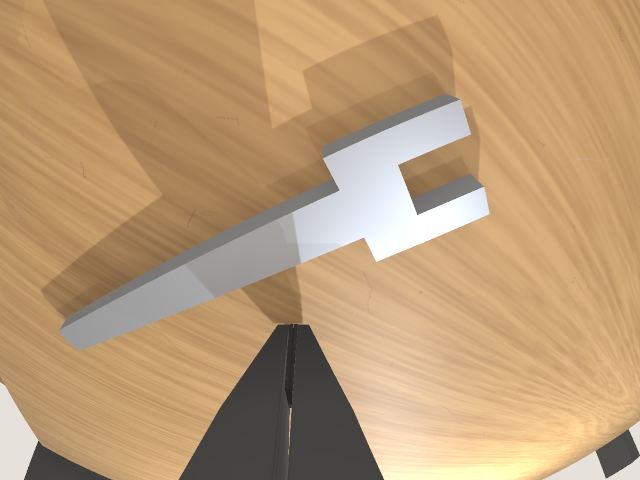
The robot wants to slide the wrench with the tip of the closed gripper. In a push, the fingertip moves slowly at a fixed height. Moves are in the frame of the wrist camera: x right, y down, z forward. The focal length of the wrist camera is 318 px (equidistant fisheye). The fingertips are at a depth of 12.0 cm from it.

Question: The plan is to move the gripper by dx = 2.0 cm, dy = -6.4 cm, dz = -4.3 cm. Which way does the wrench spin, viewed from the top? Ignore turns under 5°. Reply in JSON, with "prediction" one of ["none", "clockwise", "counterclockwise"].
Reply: {"prediction": "counterclockwise"}

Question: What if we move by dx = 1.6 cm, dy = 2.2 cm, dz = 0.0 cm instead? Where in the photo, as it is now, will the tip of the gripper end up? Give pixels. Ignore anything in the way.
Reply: (335, 384)
